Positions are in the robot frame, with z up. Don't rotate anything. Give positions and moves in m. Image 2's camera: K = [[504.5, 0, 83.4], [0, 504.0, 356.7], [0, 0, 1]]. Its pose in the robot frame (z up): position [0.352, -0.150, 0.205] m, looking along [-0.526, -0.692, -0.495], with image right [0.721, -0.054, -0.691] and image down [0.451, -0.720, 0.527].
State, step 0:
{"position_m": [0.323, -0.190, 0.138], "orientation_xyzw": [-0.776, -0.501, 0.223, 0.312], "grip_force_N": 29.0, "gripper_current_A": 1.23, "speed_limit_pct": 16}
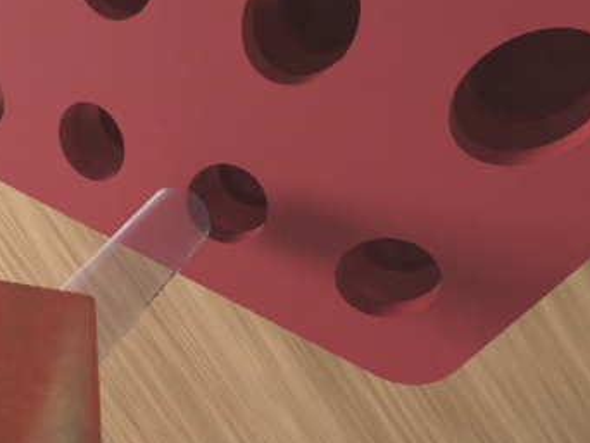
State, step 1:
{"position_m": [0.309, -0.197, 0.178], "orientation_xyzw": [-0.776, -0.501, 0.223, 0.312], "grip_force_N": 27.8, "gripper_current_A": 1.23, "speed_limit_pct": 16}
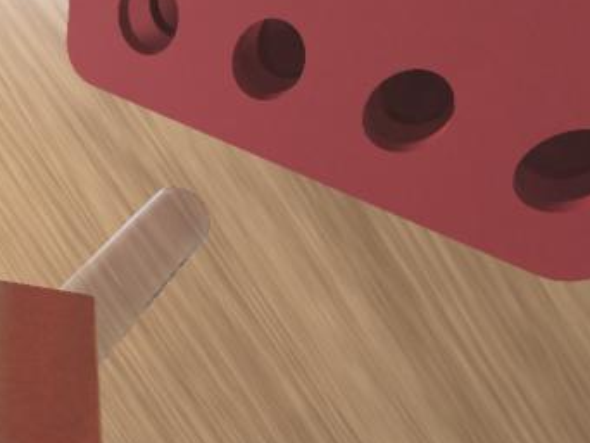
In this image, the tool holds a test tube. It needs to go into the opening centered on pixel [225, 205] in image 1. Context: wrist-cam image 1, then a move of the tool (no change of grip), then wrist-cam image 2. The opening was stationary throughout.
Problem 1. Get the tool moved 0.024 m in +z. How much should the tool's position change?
[0.000, 0.000, 0.024]
